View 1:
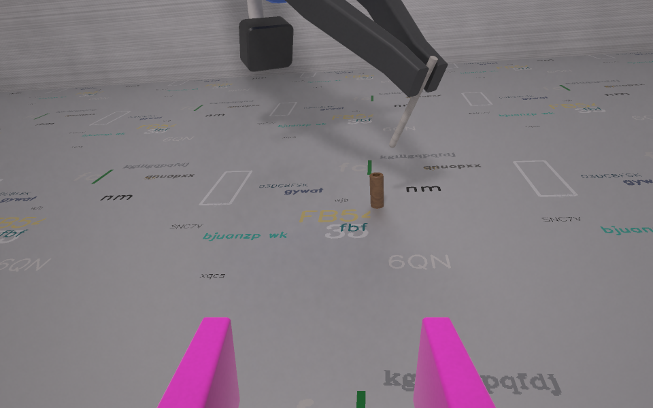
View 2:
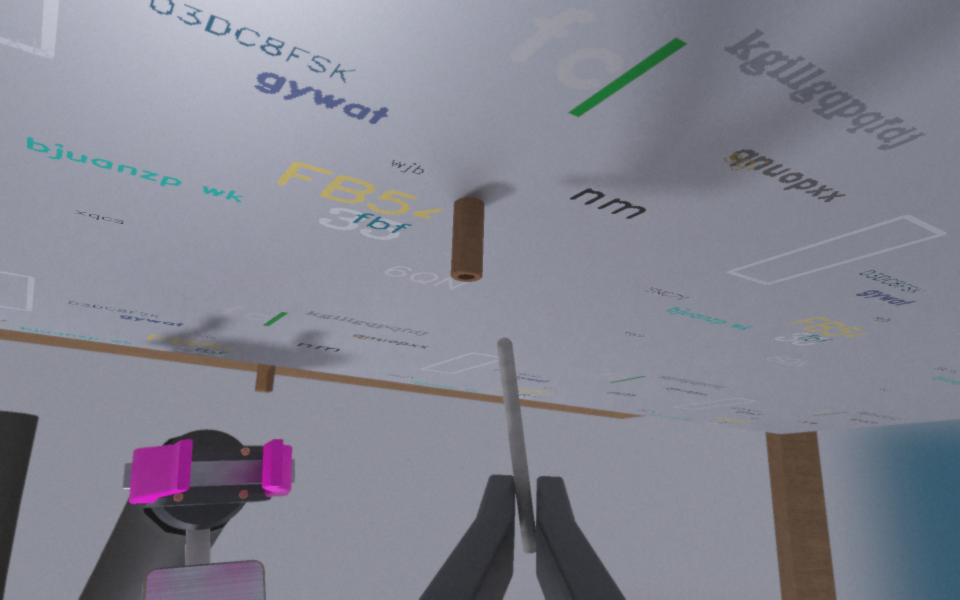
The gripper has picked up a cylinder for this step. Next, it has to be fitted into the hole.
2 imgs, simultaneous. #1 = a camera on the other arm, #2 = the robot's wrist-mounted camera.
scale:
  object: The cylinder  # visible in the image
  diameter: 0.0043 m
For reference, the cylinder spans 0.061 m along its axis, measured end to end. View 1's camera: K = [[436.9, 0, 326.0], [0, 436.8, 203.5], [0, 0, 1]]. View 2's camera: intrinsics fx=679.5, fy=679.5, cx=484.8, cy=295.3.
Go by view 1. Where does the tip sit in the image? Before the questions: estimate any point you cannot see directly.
[391, 147]
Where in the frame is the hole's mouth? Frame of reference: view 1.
[376, 174]
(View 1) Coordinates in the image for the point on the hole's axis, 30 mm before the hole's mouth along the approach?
[375, 128]
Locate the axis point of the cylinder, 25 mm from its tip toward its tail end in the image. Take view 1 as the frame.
[406, 114]
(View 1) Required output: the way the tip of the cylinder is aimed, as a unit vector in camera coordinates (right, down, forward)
[-0.26, 0.67, 0.69]
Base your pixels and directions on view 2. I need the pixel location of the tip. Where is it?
[503, 337]
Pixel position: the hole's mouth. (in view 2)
[466, 277]
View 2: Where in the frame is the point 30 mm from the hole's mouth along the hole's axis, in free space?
[462, 386]
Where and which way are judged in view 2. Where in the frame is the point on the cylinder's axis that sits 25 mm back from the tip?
[514, 426]
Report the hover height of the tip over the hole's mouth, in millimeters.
16.3
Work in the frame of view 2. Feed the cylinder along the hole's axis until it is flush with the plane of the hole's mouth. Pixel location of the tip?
[504, 280]
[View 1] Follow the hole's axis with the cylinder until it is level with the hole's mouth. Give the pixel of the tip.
[391, 171]
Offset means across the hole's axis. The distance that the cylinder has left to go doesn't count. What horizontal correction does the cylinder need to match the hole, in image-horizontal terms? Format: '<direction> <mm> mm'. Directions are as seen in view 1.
left 9.5 mm
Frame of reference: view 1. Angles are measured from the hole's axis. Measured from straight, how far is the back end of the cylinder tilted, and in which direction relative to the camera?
17.3°, toward the camera
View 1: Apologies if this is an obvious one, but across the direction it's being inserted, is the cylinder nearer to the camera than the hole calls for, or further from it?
further
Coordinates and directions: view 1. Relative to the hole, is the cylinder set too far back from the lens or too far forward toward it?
Too far back from the lens, 4.6 mm.
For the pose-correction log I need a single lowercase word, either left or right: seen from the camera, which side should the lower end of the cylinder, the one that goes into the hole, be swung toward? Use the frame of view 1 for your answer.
right
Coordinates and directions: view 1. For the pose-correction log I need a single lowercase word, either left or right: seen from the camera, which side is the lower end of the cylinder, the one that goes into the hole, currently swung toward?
left
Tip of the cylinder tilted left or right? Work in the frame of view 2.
Left
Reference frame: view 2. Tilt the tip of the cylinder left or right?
Right
